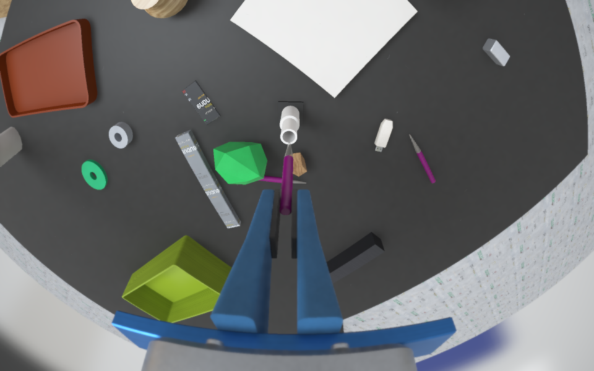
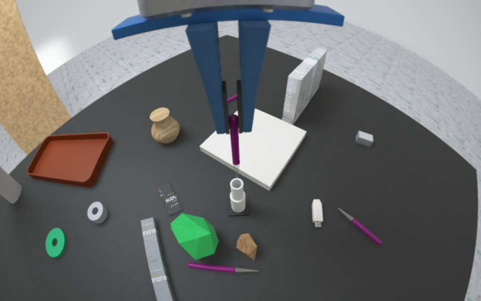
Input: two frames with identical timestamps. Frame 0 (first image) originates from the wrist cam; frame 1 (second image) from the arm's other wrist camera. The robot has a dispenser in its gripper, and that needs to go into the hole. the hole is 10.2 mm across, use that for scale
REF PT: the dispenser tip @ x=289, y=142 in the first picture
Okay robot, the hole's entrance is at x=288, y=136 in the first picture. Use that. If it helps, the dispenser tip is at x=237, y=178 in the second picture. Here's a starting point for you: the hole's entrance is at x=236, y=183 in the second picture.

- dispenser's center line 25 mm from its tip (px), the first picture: x=288, y=158
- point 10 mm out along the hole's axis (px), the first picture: x=288, y=142
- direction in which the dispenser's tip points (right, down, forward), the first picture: [0.00, -0.57, 0.82]
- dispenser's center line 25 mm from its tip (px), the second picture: x=236, y=163
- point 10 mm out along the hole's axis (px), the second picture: x=236, y=178
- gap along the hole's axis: 10.6 mm
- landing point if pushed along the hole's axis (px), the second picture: x=237, y=183
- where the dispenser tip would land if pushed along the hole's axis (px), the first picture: x=290, y=136

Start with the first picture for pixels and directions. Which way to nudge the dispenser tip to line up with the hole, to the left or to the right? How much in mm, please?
1.0 mm left

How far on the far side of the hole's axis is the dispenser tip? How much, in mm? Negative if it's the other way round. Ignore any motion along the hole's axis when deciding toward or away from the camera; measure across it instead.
-0.1
